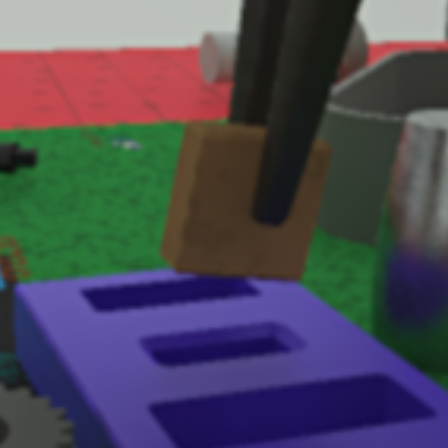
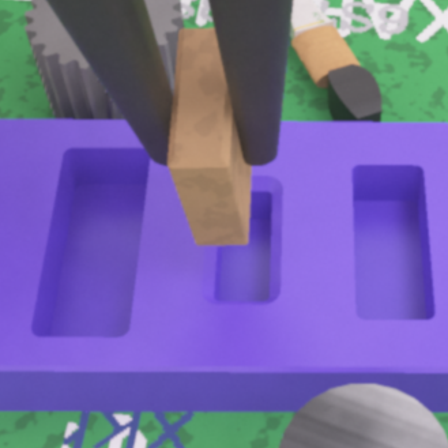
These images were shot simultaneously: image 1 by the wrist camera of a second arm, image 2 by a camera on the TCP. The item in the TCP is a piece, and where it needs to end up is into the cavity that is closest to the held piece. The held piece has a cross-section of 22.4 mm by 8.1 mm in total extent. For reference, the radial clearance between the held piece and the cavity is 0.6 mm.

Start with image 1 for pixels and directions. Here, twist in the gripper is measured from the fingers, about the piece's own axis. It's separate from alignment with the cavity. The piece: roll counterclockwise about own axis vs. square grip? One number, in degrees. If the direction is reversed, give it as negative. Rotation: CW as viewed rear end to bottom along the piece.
0

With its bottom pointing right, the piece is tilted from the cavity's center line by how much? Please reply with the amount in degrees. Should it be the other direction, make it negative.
-10

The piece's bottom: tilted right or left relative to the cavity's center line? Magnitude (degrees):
left, 10 deg

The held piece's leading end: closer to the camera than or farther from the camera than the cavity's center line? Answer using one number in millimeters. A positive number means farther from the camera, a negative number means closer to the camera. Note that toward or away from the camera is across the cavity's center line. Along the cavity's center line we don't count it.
-2

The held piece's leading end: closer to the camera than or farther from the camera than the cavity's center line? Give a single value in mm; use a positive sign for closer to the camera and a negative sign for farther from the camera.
2

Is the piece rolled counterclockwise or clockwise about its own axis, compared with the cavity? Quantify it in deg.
clockwise, 1 deg

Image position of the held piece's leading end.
(229, 271)

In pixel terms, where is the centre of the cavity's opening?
(222, 343)

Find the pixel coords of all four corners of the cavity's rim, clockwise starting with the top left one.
(147, 340), (275, 325), (299, 346), (166, 362)

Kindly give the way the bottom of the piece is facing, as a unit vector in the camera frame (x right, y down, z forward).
[-0.16, 0.95, 0.26]

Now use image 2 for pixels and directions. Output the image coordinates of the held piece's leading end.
(226, 184)

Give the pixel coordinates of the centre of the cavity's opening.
(243, 237)

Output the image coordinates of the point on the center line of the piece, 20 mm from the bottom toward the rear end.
(206, 108)

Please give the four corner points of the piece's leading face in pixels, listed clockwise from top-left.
(208, 127), (250, 127), (244, 244), (200, 244)

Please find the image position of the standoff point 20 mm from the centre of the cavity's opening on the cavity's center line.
(236, 156)

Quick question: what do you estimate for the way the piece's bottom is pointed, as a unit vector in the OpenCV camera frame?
[0.04, 0.36, 0.93]

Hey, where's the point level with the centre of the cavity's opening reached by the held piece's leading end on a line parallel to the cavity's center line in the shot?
(232, 237)

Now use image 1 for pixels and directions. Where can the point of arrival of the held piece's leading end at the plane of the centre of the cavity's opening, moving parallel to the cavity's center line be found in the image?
(227, 348)

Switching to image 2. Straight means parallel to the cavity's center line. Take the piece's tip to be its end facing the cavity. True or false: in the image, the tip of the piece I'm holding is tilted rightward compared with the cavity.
True

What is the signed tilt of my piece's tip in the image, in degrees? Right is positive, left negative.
4°
